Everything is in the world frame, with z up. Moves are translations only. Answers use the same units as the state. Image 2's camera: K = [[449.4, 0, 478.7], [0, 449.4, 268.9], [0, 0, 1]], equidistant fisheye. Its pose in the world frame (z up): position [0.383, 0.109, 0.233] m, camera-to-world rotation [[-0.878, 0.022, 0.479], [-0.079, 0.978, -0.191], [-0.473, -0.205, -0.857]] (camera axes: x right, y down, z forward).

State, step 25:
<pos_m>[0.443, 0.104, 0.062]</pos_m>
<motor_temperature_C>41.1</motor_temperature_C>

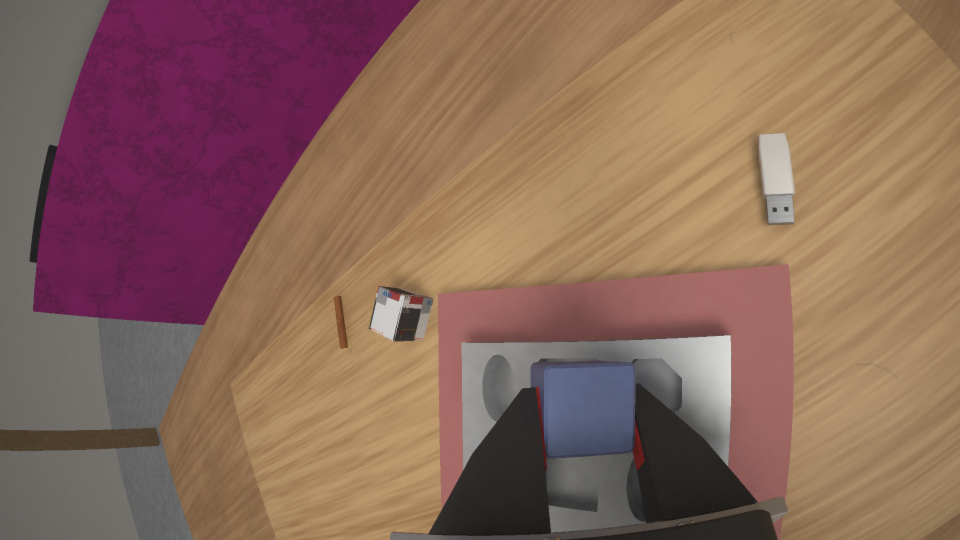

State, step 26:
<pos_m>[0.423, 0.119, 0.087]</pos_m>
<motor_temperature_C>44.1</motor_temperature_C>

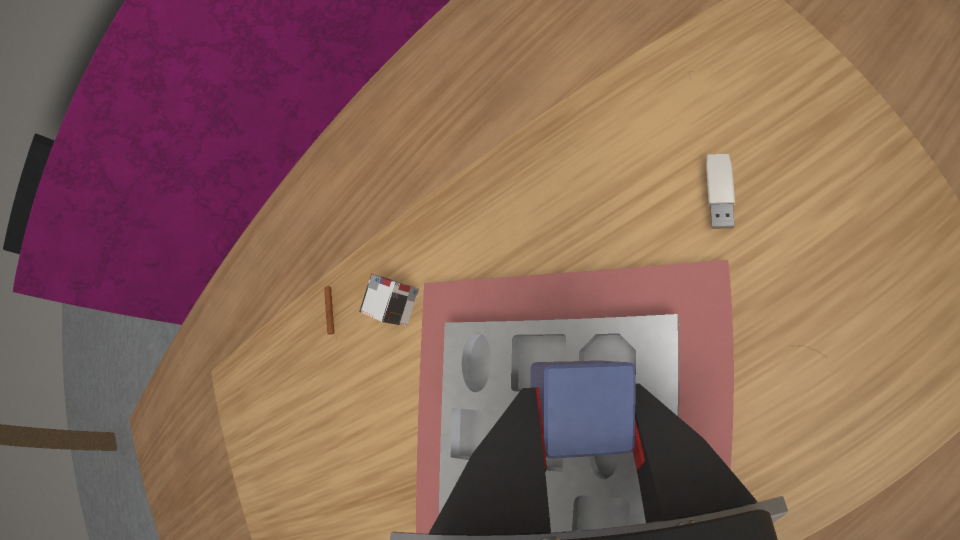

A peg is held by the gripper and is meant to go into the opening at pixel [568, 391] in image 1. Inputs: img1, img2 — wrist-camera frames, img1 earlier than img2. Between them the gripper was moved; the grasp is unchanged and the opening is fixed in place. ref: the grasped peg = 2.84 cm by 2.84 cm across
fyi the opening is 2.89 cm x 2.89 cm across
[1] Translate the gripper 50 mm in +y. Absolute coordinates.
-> [0.423, 0.169, 0.087]
